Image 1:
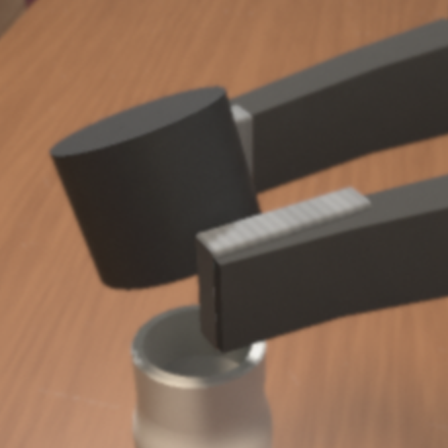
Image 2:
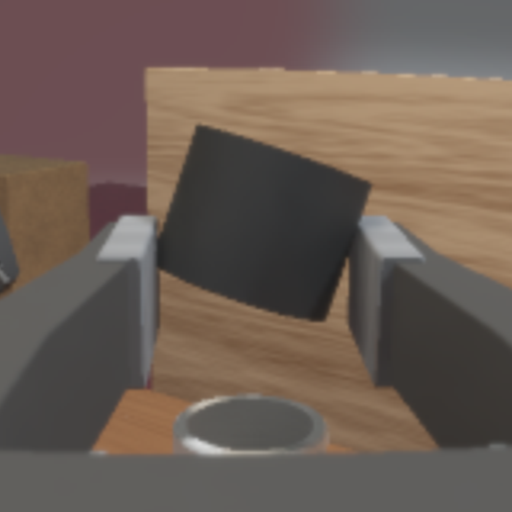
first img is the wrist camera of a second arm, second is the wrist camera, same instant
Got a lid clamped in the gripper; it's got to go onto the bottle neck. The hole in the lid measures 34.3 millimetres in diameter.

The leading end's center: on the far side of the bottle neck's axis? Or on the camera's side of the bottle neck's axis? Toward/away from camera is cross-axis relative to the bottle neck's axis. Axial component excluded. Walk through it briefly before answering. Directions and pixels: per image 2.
Image 2: leading end at (238, 290), bottle neck at (250, 423)
Image 1: leading end at (182, 251), bottle neck at (197, 342)
Let g be the gap along the axis, d the offset away from image 2's camera, and s the offset to the right in image 2
s ≈ -2.5 mm
In image 2 it looks 27.9 mm out along the axis: 0.91 g + 0.41 d = 27.9
In image 1 it looks -2.4 mm across the axis (right is positive): -0.92 d - 0.4 s = -2.4
Solving: g = 29.0 mm, d = 3.7 mm
Answer: Far side

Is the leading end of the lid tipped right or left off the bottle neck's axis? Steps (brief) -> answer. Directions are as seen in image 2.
Leading end at (238, 290)
30 mm back along its center line: (284, 154)
If it were straight, that would be at (239, 147)
The difference has a component of 45.8 px right
At about 4.82 px/mm, that's 45.8 / 4.82 = 9.5 mm
Its top leans asin(9.5 / 30) = 18° that way, so its leading end points left
Answer: Left

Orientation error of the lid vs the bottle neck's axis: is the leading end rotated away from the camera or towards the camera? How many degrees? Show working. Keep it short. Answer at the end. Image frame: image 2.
If it were straight, the lid would be seen about 74° from end-on
It's seen about 83° from end-on
Its top leans 83 - 74 = 9° away from the camera, so its leading end points towards the camera
Answer: 9 deg towards
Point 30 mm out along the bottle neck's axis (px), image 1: (192, 237)
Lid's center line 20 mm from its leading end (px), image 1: (152, 165)
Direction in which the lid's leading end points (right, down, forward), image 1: [0.31, 0.83, 0.46]
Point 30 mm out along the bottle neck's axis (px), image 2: (251, 290)
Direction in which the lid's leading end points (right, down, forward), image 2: [-0.32, 0.94, 0.08]
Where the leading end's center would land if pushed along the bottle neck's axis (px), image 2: (238, 416)
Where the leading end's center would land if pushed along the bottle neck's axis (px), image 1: (188, 352)

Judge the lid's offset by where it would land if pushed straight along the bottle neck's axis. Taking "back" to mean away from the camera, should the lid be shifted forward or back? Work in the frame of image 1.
back

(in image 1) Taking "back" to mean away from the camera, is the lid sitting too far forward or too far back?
too far forward

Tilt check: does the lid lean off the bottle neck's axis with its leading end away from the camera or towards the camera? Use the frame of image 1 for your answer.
Towards
